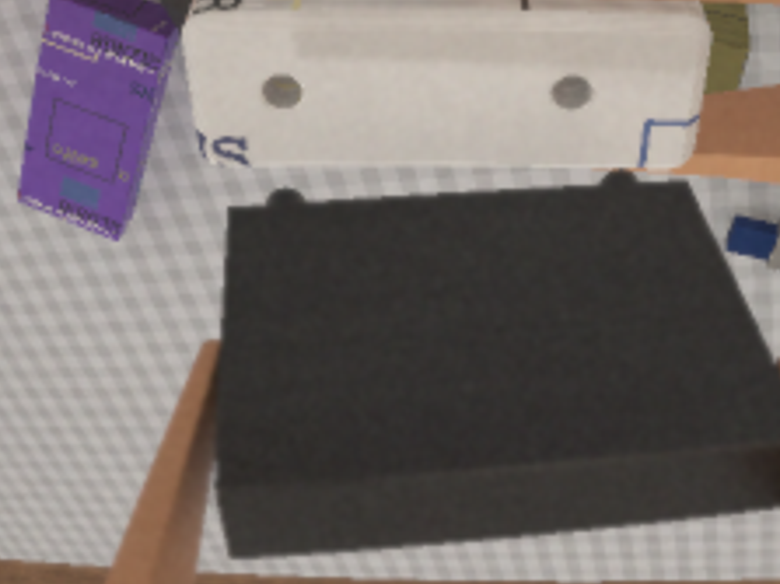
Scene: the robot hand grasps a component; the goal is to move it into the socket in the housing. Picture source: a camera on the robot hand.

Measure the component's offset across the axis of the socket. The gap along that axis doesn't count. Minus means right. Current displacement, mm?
-4.1 mm
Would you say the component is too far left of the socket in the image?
No
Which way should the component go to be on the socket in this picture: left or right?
left
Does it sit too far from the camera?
No.
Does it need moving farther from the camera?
Yes.
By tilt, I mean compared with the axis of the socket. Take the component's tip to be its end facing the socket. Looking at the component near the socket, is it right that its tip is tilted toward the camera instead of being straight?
No
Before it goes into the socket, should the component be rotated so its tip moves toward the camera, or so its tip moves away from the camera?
It should be rotated so its tip moves toward the camera.
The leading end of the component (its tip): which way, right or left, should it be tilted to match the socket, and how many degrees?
Right, 6.7°
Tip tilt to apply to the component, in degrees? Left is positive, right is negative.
-6.7°
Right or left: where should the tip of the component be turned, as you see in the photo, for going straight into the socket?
right
